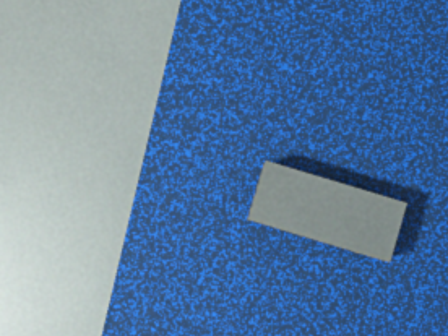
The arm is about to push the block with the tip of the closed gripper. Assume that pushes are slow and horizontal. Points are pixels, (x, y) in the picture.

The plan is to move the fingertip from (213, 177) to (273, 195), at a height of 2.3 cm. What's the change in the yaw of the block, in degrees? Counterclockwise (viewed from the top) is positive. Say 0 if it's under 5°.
0

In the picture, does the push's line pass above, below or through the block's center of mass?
Through it

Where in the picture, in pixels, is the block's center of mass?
(324, 211)

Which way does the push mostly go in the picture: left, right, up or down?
right
